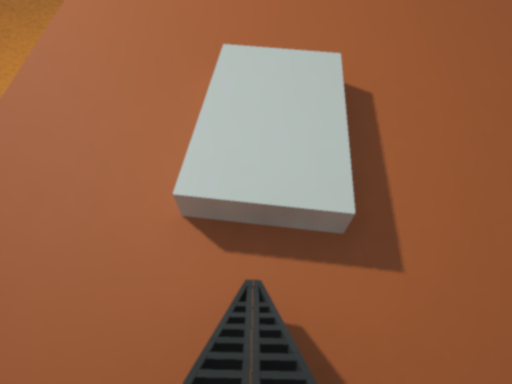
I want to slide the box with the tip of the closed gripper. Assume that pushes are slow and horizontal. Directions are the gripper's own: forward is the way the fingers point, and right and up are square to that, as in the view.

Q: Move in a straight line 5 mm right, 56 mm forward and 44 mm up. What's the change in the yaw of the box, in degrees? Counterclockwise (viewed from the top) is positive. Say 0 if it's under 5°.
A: 0

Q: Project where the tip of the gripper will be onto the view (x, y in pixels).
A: (263, 168)

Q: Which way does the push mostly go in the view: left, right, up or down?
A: up

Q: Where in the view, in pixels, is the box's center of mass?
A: (272, 122)
